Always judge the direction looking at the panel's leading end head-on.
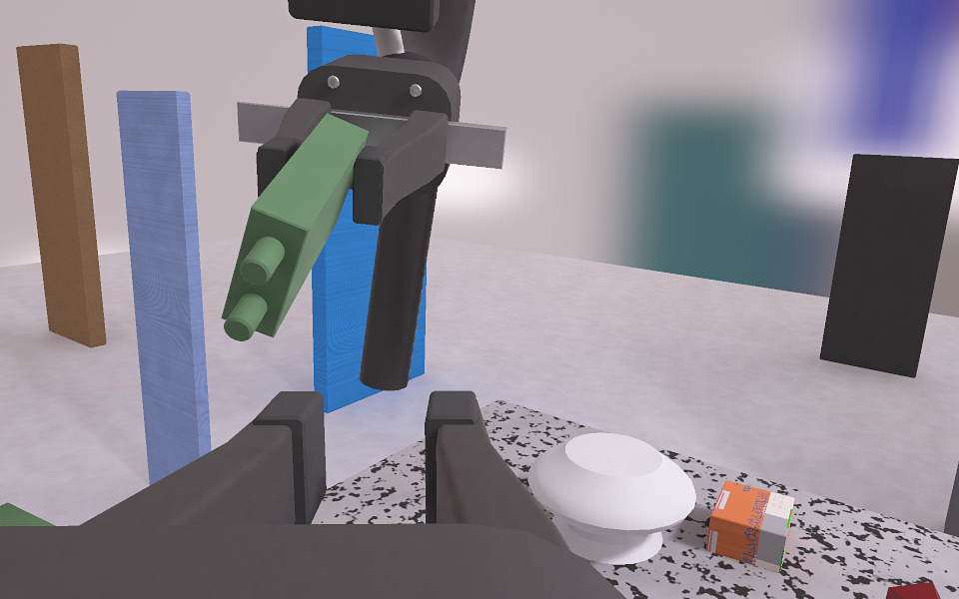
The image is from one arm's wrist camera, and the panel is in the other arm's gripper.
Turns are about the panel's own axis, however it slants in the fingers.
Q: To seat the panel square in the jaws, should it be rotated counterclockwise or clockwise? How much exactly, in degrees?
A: counterclockwise, 19°
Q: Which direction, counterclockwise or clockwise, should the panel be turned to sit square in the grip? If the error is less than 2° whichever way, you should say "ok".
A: counterclockwise
